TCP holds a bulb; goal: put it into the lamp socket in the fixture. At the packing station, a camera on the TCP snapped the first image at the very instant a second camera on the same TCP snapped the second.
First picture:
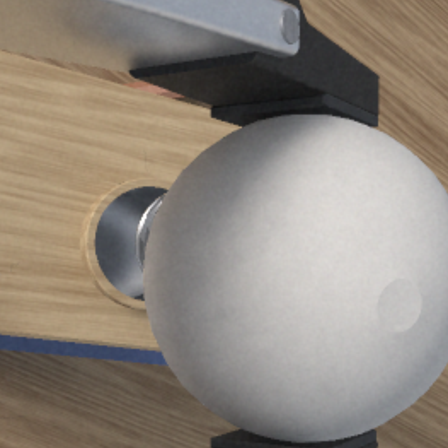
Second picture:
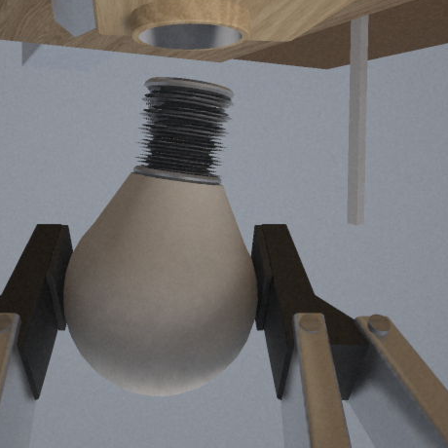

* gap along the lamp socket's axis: 12 mm
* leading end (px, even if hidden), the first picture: x=187, y=242
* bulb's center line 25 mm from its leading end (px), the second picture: x=177, y=175

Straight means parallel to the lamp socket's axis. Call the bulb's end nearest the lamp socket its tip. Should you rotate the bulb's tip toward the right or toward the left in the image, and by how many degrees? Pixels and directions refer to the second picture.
Toward the left, 8°
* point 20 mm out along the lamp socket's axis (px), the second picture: x=190, y=112
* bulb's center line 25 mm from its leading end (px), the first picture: x=230, y=255
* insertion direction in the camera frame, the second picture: [0.00, -1.00, -0.05]

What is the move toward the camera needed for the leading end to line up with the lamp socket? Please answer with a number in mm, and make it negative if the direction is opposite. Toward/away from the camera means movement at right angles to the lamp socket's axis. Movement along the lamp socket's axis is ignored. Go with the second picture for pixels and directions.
4

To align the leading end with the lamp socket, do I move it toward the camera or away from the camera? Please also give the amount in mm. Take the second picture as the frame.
4 mm toward
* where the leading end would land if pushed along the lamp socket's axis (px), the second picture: x=189, y=41
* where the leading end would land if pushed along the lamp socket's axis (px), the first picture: x=169, y=244
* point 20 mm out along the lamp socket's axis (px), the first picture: x=182, y=241
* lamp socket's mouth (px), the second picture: x=190, y=38

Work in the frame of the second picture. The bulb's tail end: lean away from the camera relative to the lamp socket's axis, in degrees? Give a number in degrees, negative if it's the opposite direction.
-1
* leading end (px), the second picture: x=189, y=86
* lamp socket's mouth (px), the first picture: x=152, y=244
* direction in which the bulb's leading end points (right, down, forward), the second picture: [0.14, -0.99, -0.04]
